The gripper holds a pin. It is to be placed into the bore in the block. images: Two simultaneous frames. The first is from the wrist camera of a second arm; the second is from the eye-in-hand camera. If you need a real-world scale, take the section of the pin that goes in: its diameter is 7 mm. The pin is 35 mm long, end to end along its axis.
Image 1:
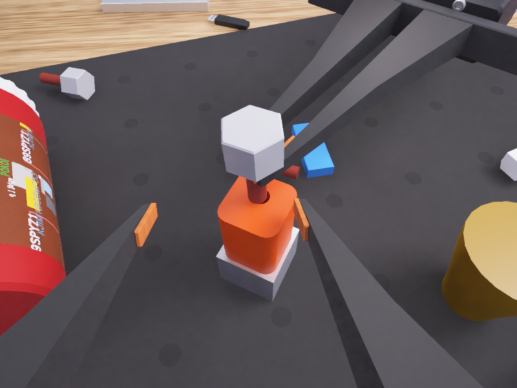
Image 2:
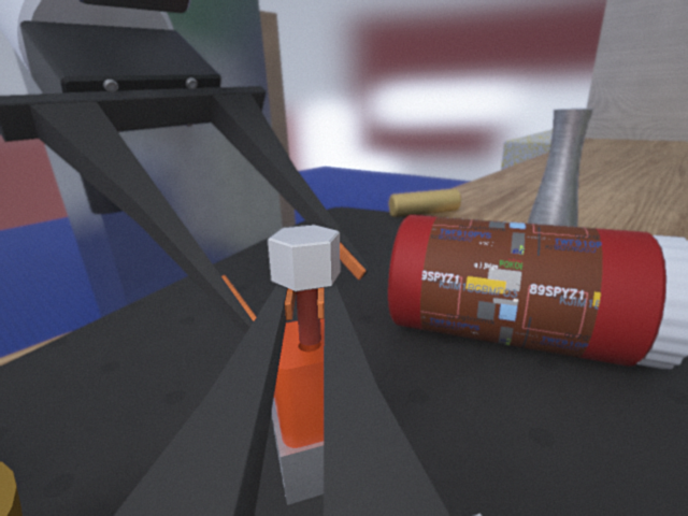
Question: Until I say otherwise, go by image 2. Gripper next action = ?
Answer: Move the pin 1.3 mm nearer to the camera. Then push it straight in.
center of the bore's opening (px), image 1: (260, 196)
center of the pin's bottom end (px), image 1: (257, 196)
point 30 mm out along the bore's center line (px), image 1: (259, 138)
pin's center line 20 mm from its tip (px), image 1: (254, 160)
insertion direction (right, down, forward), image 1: [0.01, 0.59, 0.81]
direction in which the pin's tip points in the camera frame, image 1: [0.05, 0.58, 0.81]
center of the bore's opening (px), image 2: (309, 345)
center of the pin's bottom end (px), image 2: (310, 339)
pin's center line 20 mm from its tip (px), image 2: (307, 281)
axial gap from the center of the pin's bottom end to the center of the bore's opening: 1.3 mm
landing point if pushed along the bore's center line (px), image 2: (310, 342)
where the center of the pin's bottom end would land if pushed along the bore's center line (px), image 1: (257, 198)
